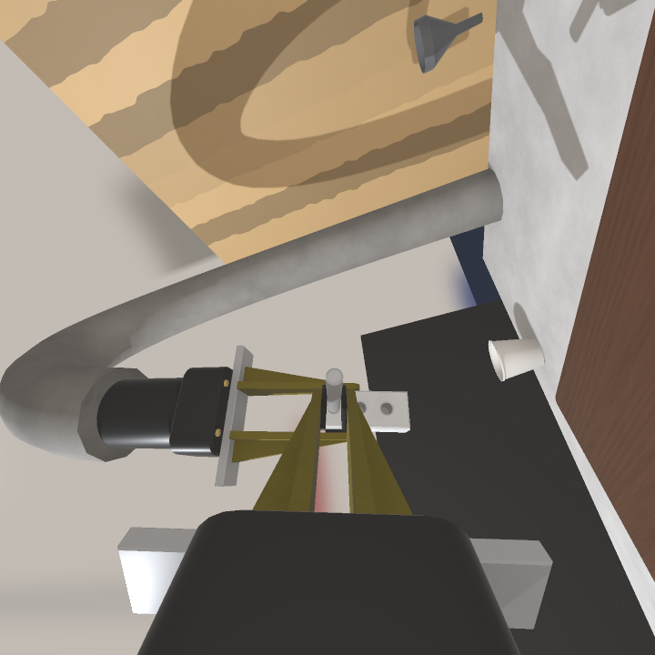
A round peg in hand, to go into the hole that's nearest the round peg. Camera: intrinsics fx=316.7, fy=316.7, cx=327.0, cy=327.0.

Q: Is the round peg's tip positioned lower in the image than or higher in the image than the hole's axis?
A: Lower

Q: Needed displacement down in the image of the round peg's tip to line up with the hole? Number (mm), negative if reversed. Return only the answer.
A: -4.7

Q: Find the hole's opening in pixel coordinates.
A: (333, 407)

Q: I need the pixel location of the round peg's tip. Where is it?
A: (333, 406)

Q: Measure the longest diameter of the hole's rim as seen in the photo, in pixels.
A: 12 px

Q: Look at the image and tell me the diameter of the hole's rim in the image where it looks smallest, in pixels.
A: 11 px

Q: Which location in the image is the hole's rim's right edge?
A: (339, 407)

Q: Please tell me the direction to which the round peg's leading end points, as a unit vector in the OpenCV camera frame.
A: [0.01, 0.42, 0.91]

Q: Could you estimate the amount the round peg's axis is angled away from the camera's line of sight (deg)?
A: 11 degrees

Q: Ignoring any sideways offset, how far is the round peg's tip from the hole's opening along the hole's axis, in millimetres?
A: Unclear from nearly end-on: roughly 15 to 38 mm. A side view would settle it.

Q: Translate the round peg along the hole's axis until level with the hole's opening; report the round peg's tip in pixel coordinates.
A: (333, 414)

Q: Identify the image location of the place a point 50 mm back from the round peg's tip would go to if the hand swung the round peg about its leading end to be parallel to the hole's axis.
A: (334, 384)
